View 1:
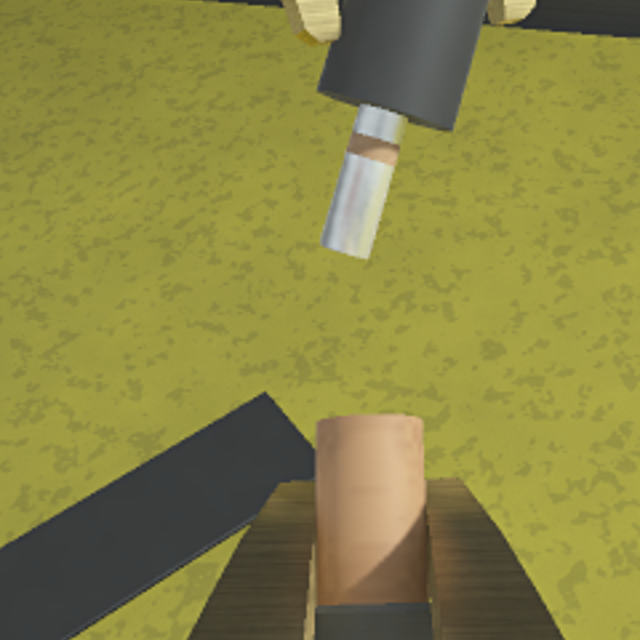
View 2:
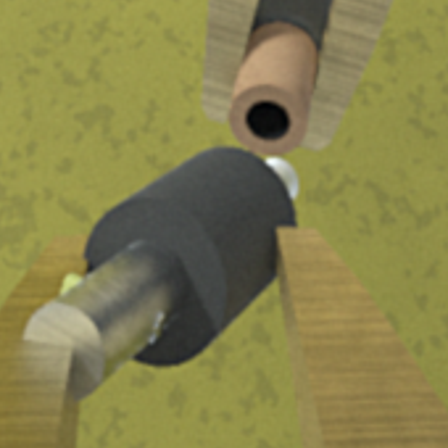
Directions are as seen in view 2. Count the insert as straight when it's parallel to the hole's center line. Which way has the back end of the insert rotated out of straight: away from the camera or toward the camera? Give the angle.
Toward the camera, 17.1°
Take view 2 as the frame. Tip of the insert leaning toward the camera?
No
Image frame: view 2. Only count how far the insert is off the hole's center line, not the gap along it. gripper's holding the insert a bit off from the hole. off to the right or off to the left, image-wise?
to the right
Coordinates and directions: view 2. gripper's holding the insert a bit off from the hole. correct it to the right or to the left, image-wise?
to the left
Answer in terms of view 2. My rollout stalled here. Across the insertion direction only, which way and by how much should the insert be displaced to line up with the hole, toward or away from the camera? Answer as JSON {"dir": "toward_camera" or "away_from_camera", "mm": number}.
{"dir": "away_from_camera", "mm": 3.2}
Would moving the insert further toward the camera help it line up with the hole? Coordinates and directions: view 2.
No
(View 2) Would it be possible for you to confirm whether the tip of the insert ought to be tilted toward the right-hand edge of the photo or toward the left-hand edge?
It ought to be tilted toward the left-hand edge.
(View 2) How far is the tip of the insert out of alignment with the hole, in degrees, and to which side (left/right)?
16.6 degrees, right
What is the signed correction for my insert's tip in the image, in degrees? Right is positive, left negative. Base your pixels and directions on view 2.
-16.6°
